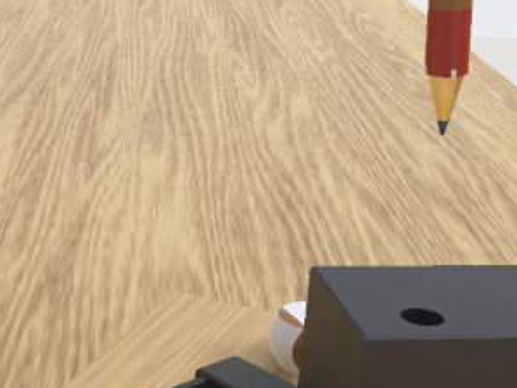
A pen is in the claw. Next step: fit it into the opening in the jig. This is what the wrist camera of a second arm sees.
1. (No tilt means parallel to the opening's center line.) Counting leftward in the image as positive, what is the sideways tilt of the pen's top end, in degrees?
4°

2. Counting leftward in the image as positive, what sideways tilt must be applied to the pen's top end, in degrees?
-4°

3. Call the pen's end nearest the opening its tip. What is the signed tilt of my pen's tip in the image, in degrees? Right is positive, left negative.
4°

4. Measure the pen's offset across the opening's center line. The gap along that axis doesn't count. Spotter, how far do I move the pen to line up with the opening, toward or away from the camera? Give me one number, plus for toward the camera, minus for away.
-11.7 mm

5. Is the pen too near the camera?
Yes

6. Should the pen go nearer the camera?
No

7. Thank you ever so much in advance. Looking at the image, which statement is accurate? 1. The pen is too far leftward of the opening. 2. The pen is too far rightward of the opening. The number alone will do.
1

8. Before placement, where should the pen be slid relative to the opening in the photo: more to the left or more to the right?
It should be slid more to the right.

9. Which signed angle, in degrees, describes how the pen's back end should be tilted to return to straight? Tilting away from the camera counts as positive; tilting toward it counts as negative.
+4°

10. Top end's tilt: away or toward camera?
toward

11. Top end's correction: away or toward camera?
away
